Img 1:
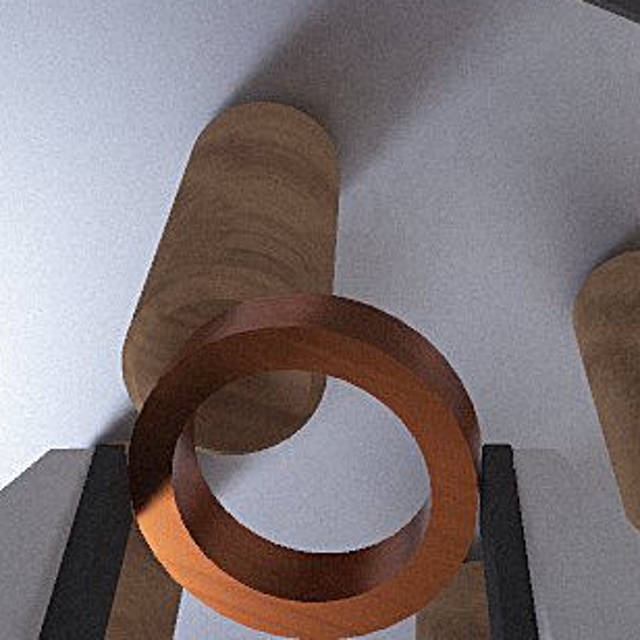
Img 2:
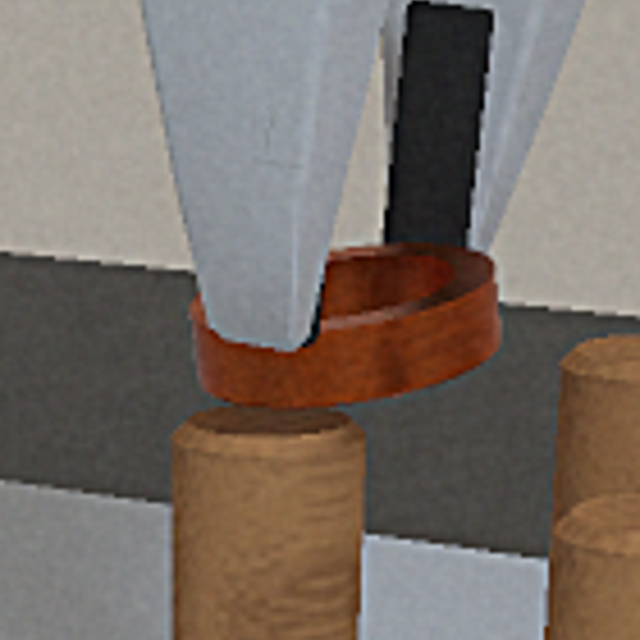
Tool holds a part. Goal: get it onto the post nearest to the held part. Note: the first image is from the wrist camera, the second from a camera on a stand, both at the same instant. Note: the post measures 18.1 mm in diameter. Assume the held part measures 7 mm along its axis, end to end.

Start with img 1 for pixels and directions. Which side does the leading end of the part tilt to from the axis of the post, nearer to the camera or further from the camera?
Further

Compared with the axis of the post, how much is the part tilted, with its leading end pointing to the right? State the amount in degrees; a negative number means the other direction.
8.0

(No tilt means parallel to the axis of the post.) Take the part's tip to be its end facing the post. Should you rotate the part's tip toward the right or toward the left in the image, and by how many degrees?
Toward the left, 8.0°

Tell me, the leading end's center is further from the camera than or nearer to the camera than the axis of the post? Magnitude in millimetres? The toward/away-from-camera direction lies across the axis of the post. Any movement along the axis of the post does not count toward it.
2.9 mm further

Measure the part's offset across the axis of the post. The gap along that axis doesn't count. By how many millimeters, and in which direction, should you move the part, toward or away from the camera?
2.9 mm toward the camera

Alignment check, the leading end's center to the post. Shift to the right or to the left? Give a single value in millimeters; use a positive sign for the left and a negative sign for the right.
8.6
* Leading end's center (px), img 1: x=314, y=445
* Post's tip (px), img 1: x=222, y=377
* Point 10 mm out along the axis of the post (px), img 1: x=208, y=444
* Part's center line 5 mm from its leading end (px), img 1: x=304, y=477
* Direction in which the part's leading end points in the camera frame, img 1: [0.13, -0.29, 0.95]
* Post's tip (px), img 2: x=269, y=419
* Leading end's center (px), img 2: x=348, y=361
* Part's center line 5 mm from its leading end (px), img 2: x=343, y=307
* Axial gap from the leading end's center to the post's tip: 4.2 mm
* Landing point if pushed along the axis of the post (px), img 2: x=347, y=407
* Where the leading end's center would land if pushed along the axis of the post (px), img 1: x=317, y=417
